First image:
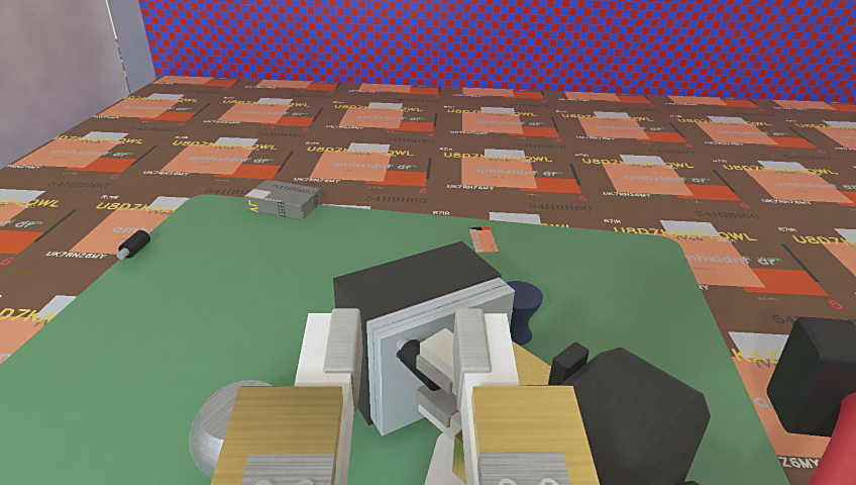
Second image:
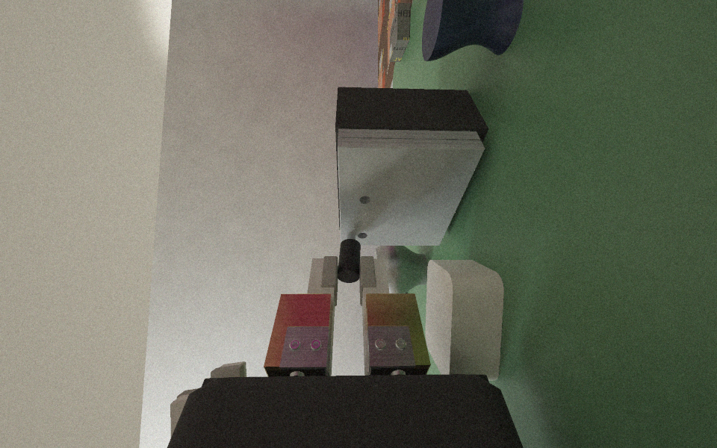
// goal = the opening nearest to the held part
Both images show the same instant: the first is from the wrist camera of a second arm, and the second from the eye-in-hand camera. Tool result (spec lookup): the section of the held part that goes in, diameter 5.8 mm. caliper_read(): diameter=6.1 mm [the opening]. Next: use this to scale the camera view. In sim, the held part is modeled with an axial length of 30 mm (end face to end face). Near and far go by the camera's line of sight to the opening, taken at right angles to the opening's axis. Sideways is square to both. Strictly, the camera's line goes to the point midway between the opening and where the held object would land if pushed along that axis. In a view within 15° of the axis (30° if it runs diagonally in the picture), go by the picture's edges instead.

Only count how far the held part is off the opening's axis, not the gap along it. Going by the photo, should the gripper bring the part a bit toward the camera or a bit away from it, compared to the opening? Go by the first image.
A bit away from the camera, 6.6 mm.
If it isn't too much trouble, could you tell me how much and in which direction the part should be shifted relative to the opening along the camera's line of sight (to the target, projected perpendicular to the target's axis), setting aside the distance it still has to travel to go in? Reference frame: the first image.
6.6 mm away from the camera
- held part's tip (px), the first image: (401, 342)
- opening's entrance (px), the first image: (401, 353)
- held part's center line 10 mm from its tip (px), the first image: (413, 354)
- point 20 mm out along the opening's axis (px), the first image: (422, 380)
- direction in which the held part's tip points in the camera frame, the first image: [-0.59, -0.39, 0.71]
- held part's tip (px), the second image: (351, 236)
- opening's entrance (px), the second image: (362, 235)
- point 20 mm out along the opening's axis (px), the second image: (363, 263)
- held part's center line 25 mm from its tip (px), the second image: (348, 269)
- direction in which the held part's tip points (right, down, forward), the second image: [0.03, -0.71, 0.70]
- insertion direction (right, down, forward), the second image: [-0.02, -0.78, 0.62]
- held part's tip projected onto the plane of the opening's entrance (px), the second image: (351, 236)
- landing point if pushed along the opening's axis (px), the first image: (400, 342)
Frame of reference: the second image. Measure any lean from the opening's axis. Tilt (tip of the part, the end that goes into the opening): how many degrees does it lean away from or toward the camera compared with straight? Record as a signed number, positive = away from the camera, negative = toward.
6°
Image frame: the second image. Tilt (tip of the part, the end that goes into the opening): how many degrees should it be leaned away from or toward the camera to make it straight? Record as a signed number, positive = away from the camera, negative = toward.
-6°
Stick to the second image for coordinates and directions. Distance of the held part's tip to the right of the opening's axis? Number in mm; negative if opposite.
-7.2
